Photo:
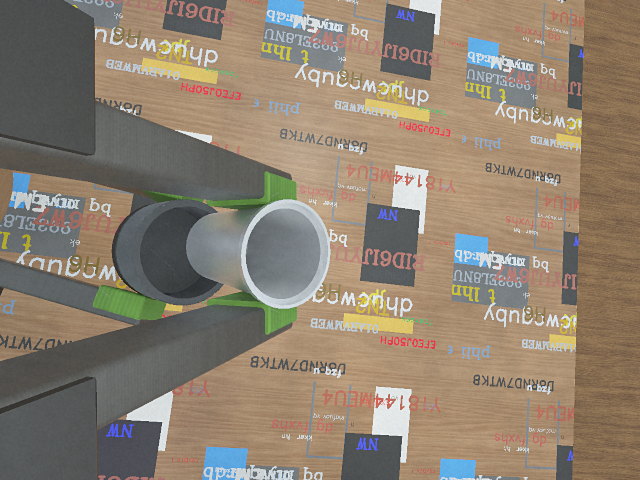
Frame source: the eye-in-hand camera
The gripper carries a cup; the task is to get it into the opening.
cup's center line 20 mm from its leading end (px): [244, 249]
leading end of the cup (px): [219, 246]
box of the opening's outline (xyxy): [140, 206, 229, 298]
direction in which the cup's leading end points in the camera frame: [-0.65, -0.04, 0.76]
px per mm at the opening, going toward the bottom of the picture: 2.5
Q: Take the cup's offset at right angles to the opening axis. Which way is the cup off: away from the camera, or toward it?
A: away
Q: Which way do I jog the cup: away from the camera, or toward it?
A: toward
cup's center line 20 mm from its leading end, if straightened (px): [246, 247]
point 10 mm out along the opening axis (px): [199, 253]
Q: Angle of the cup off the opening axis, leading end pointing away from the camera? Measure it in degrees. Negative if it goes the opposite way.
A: 2
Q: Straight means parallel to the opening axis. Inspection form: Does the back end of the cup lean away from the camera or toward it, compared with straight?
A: The back end leans 2° toward the camera.
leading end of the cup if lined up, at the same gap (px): [202, 253]
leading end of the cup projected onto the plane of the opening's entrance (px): [204, 245]
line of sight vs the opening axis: 24°
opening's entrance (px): [188, 252]
